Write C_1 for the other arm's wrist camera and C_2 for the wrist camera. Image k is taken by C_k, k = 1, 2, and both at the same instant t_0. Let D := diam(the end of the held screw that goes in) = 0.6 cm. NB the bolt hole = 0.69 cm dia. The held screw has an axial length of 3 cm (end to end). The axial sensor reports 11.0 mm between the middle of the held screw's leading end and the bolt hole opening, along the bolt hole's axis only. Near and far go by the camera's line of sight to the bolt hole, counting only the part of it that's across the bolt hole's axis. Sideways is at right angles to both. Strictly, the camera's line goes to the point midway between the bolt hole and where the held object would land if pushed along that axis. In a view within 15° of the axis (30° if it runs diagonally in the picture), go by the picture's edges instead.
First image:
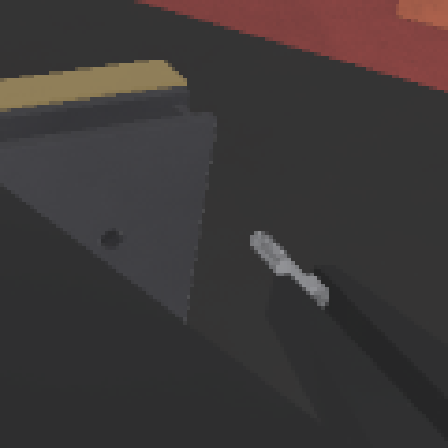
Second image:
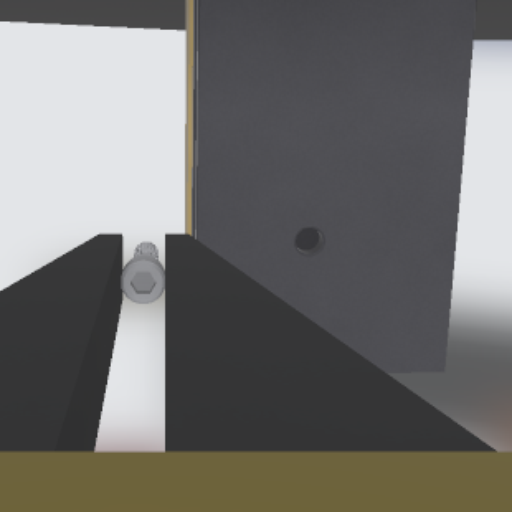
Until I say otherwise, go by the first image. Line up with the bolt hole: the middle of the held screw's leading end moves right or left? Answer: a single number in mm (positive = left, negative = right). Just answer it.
+33
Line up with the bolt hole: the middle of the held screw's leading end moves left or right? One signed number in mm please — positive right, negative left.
-33
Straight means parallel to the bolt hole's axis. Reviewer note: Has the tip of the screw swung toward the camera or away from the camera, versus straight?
The tip has swung 2.4° toward the camera.
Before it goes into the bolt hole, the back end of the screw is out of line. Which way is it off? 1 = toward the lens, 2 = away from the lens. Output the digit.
2
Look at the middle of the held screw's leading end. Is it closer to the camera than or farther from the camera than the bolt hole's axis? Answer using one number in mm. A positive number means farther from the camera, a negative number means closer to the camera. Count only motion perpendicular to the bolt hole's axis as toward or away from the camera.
+26
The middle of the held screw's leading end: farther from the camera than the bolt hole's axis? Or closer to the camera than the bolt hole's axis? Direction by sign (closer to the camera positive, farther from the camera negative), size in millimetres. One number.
-26
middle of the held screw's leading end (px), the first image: x=257, y=238
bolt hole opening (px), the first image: x=112, y=240
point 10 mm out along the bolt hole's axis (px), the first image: x=126, y=260
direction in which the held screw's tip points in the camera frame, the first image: [-0.32, -0.54, 0.78]
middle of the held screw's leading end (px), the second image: x=146, y=253
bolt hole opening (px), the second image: x=309, y=241
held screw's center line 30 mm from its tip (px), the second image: x=143, y=282
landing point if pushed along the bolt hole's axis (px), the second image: x=146, y=242
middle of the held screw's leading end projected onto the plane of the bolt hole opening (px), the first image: x=239, y=218
